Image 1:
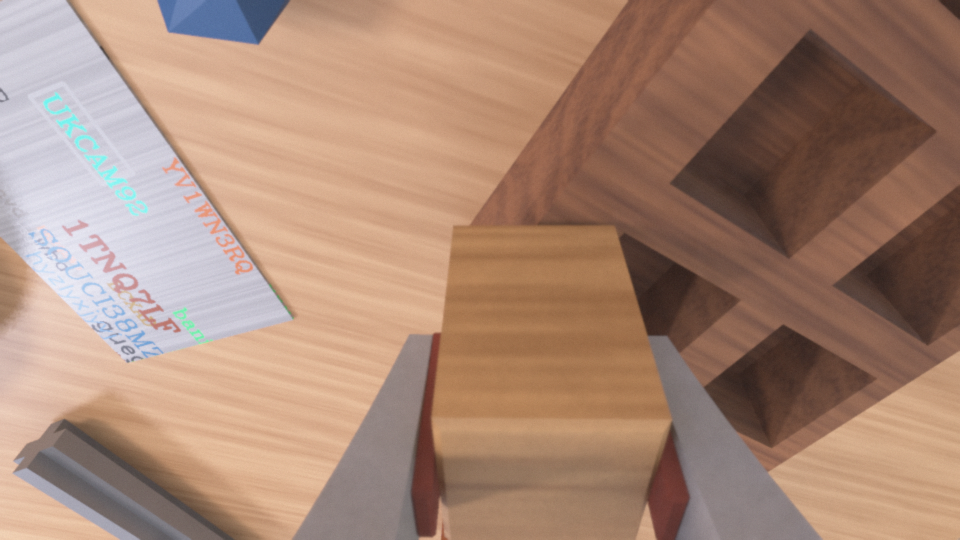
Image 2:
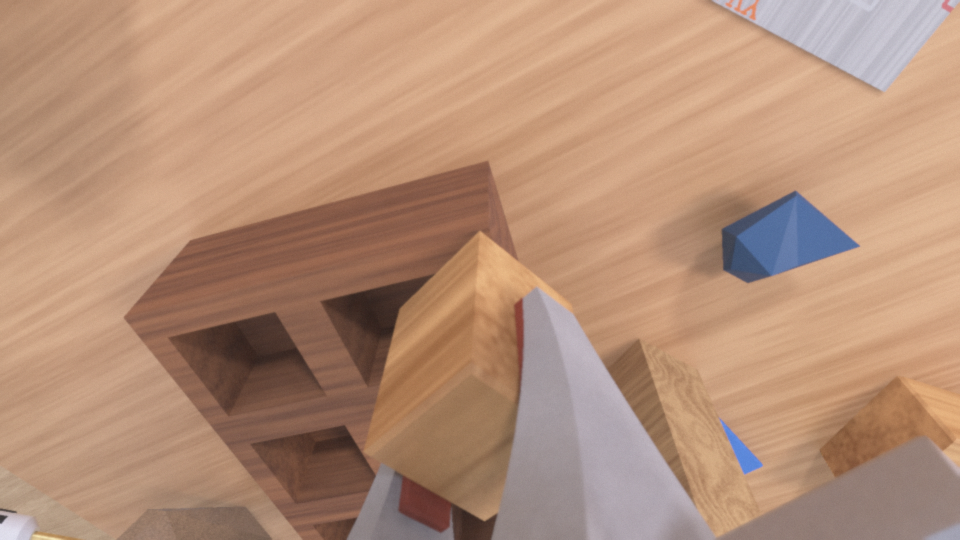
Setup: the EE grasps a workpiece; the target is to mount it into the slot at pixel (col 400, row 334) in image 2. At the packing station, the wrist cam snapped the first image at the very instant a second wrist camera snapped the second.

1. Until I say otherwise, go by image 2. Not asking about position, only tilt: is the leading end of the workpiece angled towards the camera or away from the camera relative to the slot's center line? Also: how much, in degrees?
away, 1°
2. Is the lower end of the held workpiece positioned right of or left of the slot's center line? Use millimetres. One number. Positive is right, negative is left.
17.5
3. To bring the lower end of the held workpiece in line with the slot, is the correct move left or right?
left
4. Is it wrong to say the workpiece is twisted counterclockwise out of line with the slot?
No
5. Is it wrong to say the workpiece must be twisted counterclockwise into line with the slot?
Yes
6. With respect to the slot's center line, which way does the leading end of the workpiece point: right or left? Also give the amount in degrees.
right, 1°
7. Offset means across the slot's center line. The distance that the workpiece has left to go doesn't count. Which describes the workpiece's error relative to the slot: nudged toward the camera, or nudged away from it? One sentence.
It's nudged toward the camera.
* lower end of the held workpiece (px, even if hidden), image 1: [530, 283]
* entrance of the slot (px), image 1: [633, 317]
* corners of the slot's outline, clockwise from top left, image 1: [624, 232], [741, 300], [641, 385], [532, 333]
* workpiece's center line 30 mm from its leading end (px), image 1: [540, 427]
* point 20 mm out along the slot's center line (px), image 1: [658, 403]
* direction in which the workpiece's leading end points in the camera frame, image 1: [0.02, -0.61, 0.79]
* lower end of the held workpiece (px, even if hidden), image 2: [485, 303]
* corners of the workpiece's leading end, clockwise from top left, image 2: [406, 306], [480, 234], [564, 301], [489, 363]
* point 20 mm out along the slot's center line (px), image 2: [387, 402]
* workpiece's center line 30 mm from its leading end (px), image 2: [480, 409]
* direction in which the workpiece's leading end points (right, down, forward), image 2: [0.03, -0.54, 0.84]
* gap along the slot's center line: 0.5 mm
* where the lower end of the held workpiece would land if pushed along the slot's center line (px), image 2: [485, 302]
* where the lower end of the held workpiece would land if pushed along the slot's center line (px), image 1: [530, 282]
